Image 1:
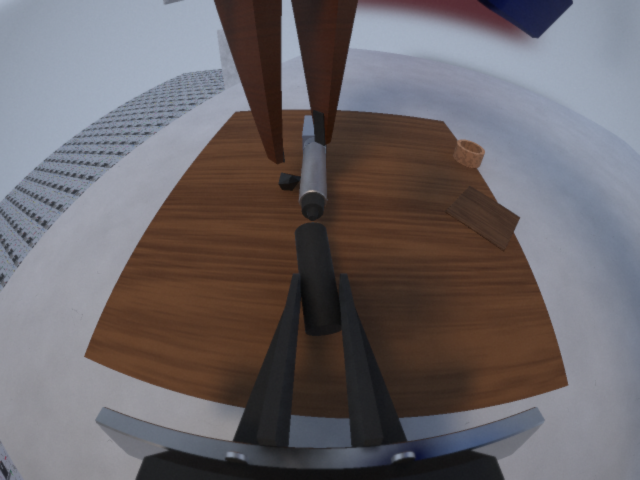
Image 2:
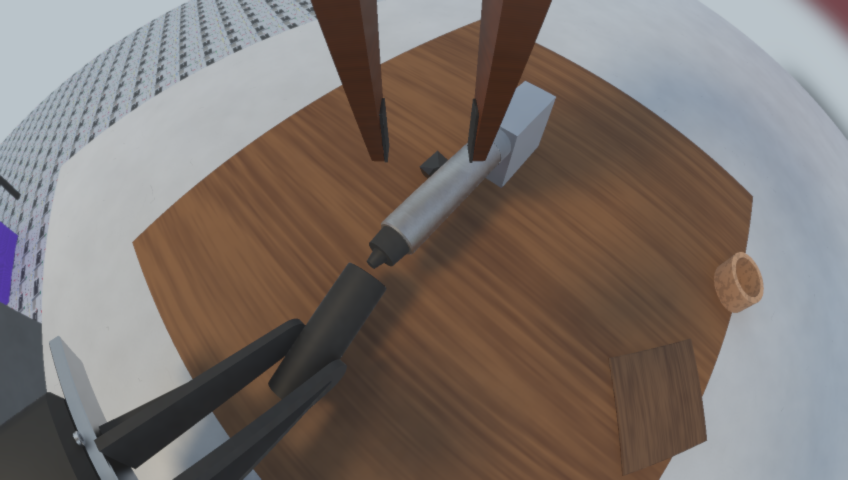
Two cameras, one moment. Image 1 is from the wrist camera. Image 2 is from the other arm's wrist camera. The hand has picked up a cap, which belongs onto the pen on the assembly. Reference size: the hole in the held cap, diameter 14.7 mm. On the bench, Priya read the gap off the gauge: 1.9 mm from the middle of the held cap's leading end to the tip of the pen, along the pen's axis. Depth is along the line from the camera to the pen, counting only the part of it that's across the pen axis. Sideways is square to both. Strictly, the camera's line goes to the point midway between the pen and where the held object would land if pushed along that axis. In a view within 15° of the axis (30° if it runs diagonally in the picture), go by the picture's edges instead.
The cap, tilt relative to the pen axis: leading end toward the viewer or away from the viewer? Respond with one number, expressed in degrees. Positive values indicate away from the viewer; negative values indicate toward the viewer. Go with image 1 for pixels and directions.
-7
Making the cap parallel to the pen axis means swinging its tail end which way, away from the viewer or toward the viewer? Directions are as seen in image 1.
toward
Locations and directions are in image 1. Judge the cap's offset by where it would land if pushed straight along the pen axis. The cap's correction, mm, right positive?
0.8 mm
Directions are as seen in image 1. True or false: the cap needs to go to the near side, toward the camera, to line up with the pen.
True
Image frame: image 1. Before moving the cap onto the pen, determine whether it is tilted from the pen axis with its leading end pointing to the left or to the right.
left
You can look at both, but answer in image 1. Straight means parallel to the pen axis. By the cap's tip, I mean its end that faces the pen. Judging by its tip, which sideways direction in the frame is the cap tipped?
Left
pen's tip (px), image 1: [312, 218]
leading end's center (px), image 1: [310, 231]
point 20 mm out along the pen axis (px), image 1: [311, 246]
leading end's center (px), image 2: [367, 275]
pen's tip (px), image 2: [370, 265]
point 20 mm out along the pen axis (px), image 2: [331, 304]
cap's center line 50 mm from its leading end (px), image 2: [295, 383]
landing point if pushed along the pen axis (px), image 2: [371, 272]
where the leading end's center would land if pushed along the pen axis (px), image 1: [310, 229]
